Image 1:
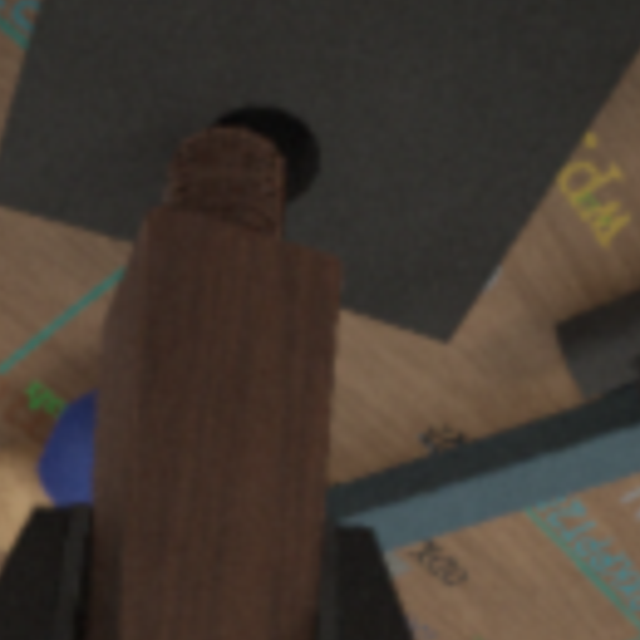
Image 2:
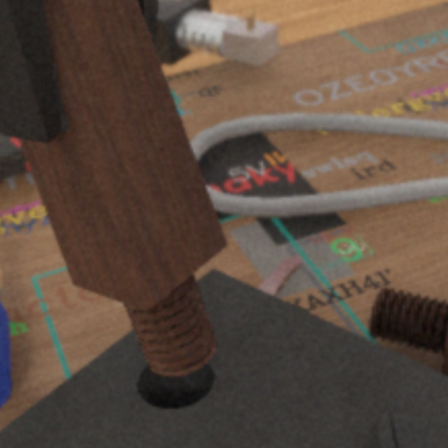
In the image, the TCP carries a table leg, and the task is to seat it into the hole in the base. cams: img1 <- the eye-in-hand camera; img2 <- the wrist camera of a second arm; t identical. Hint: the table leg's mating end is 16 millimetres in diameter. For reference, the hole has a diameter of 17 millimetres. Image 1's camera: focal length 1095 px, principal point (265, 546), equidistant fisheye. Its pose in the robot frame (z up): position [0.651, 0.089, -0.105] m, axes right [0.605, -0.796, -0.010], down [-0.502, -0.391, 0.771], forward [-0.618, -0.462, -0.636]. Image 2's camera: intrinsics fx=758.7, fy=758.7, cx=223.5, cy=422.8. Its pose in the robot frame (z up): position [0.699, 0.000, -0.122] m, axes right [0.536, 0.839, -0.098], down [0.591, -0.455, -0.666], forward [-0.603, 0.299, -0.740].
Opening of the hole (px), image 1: (258, 158)
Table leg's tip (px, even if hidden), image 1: (227, 170)
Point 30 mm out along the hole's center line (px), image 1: (255, 287)
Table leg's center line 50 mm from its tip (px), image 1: (204, 480)
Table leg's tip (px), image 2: (182, 354)
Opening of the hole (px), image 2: (175, 380)
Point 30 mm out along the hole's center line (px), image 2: (152, 267)
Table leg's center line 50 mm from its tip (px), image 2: (100, 133)
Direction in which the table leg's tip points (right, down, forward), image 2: [0.25, 0.70, 0.67]
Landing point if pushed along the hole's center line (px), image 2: (185, 368)
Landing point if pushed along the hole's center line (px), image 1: (228, 154)

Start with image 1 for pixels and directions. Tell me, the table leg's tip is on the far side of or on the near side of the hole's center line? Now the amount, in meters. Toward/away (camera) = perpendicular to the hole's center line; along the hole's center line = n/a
0.000 m

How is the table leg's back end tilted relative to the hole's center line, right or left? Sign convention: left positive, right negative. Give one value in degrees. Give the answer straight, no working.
0

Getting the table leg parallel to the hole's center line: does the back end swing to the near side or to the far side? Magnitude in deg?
Near side, 10°

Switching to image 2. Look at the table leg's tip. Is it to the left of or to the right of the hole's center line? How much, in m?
Right, 0.003 m
